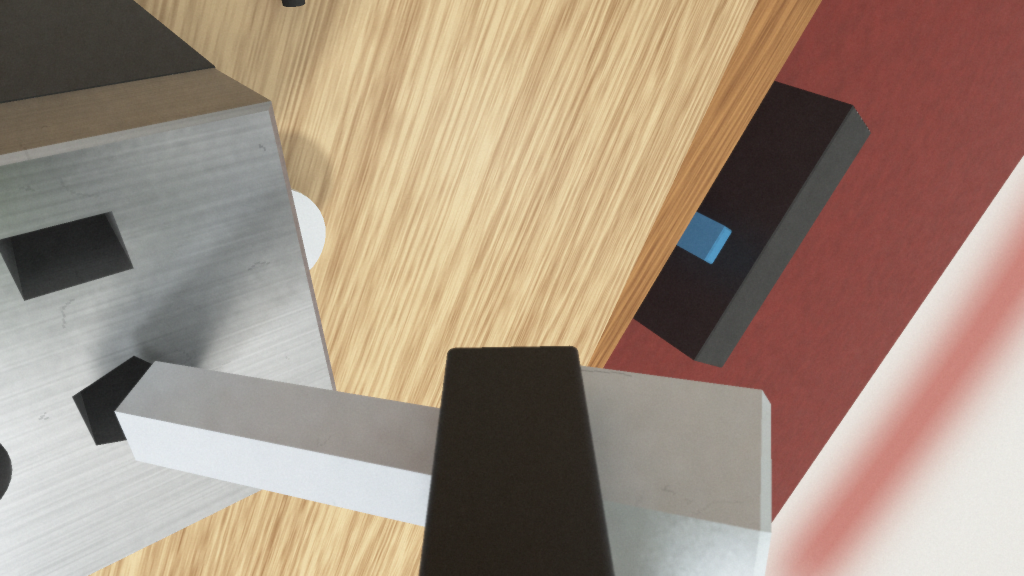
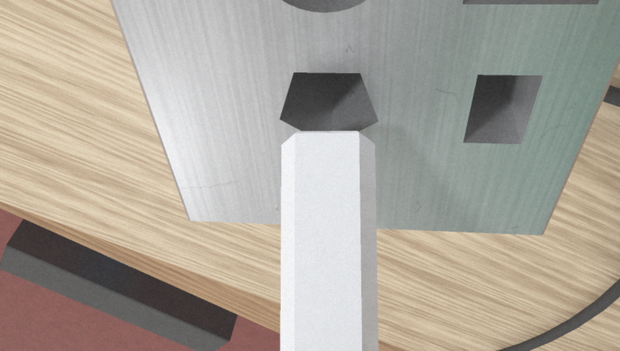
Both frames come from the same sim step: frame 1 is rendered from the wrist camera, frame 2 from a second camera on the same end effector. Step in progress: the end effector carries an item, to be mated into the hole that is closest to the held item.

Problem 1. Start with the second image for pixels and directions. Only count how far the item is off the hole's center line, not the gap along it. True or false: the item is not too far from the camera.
False
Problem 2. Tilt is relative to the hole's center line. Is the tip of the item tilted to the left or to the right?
The tip is tilted to the left.
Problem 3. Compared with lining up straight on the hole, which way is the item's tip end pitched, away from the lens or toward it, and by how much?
Toward the lens, 34°
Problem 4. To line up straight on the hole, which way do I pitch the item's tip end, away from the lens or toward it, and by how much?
Away from the lens, 34°
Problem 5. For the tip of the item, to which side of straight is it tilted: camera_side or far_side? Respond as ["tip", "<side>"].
["tip", "camera_side"]
